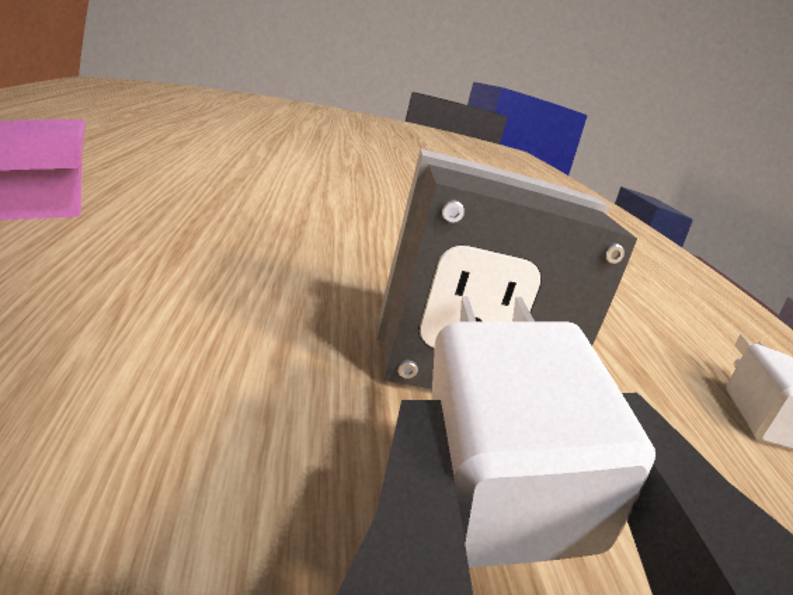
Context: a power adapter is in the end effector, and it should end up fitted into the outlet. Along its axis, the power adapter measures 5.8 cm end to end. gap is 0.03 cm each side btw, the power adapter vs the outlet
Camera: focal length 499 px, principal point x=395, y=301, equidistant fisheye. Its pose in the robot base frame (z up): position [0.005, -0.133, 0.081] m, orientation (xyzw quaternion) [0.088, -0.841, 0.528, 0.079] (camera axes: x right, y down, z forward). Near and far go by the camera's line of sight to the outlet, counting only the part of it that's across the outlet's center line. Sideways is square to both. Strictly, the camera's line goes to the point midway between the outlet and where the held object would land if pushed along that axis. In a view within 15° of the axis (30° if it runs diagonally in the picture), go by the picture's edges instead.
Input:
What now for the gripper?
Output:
Roll the power adapter 13° clockwise, as seen from its tail end. Then push it straight in.
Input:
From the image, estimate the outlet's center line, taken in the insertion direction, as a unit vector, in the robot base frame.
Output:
[0.08, -1.00, 0.00]
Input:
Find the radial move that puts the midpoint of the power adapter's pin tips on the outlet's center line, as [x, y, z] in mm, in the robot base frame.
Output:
[0.2, 0.0, -0.2]
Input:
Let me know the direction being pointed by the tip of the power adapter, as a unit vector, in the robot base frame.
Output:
[0.08, -1.00, 0.00]
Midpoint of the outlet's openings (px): x=479, y=306
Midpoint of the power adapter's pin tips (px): x=488, y=327
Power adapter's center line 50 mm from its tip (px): x=540, y=481
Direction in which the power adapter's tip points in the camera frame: [-0.01, -0.44, 0.90]
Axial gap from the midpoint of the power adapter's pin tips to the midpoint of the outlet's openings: 0.011 m
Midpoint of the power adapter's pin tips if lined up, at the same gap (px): x=487, y=327
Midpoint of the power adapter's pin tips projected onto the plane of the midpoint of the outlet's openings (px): x=480, y=305
